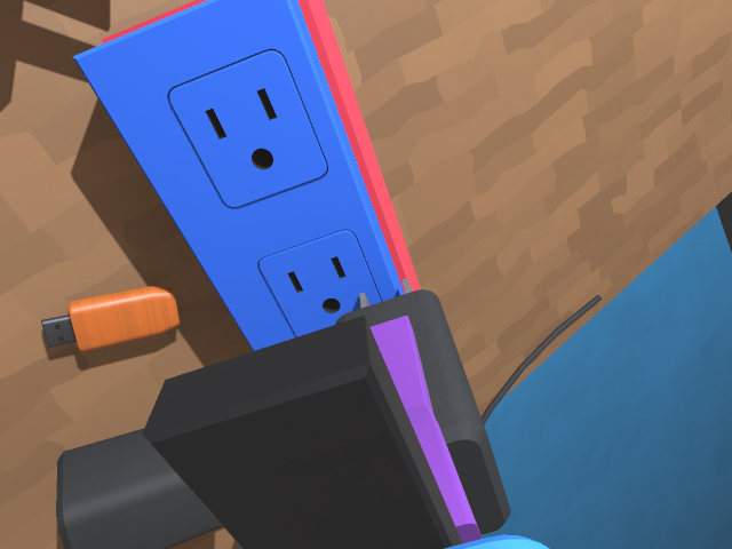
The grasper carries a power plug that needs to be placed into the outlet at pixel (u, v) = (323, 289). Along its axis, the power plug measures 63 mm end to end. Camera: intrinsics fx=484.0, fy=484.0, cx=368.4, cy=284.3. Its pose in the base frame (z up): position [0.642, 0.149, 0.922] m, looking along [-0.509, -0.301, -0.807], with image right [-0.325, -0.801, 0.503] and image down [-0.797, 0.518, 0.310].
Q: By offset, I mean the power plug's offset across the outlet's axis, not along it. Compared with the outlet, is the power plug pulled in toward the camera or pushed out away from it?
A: Pushed out
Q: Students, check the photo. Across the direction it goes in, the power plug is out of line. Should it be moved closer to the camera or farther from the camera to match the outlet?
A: Closer
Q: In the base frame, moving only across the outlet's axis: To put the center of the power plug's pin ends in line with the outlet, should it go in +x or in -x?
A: +x
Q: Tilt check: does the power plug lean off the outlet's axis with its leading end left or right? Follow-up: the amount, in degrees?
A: 0 degrees
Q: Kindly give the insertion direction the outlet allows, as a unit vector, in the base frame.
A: [0.00, -0.47, -0.88]
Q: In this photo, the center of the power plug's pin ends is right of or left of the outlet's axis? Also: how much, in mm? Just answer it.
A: Right, 19 mm
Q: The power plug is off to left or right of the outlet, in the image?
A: Right
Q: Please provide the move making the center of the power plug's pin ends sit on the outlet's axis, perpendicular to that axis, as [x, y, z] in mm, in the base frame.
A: [12.9, 14.2, -7.6]
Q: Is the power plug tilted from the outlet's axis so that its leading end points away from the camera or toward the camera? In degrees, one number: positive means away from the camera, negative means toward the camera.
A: 0
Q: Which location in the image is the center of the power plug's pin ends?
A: (392, 307)
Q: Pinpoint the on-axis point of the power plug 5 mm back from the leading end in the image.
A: (394, 317)
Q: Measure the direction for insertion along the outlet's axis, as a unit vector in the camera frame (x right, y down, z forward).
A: [-0.07, -0.52, 0.85]
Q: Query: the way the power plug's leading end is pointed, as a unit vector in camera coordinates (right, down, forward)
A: [-0.07, -0.52, 0.85]
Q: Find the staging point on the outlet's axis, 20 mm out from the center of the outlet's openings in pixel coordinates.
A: (322, 332)
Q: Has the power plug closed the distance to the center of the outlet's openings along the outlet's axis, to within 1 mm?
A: Yes
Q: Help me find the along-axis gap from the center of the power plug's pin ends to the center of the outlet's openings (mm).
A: 0 mm
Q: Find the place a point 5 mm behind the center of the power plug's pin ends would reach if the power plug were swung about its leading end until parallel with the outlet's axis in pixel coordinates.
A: (394, 317)
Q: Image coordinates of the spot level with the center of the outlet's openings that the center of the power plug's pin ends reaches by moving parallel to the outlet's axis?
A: (392, 307)
